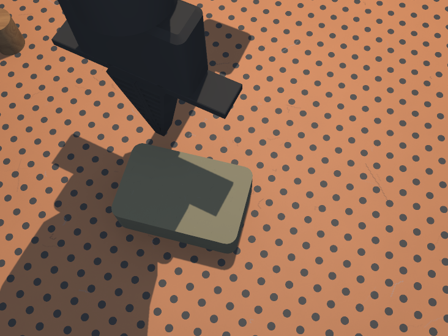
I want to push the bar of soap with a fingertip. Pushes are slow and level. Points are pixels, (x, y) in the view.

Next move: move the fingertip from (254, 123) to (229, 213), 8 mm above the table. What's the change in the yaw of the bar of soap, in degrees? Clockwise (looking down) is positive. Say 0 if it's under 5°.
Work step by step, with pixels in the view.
In the view, it goes mostly down.
The center of mass is at (184, 197).
The push's line passes right of the center of mass.
Pushing down, right of the center of mass, turns it clockwise.
Answer: 32
